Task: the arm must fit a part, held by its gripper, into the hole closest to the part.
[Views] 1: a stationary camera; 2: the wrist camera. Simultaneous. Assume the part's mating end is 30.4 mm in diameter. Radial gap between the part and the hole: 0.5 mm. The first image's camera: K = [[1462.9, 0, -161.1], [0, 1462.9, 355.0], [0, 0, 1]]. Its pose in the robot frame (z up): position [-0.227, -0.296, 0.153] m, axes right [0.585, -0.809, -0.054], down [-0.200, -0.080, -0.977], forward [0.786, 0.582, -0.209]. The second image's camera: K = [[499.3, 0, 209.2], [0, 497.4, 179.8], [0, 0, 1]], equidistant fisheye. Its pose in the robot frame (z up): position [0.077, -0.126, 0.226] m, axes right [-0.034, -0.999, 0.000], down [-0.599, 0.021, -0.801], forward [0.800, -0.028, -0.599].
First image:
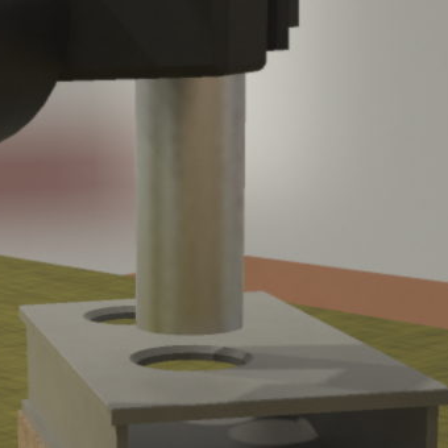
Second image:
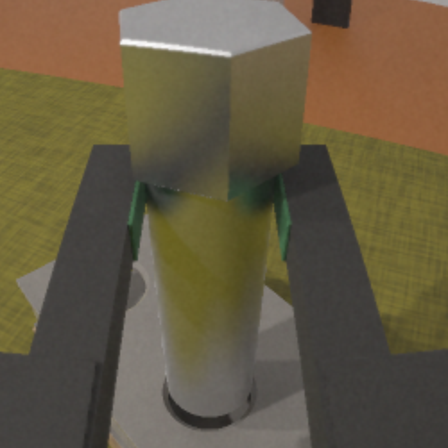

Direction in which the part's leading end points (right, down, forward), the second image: [0.00, 0.81, 0.59]
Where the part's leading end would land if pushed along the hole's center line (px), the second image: [209, 392]
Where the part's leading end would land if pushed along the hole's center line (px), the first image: [189, 358]
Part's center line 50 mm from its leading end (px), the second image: [209, 290]
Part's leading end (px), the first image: [189, 325]
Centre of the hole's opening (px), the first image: [190, 357]
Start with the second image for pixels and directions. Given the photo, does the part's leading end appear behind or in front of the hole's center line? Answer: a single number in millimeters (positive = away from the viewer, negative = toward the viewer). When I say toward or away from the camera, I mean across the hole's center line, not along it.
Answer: -1
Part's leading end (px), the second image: [209, 380]
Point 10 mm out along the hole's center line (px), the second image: [209, 377]
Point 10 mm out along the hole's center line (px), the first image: [190, 324]
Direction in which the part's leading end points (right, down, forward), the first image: [0.04, 0.98, 0.20]
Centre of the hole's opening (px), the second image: [209, 390]
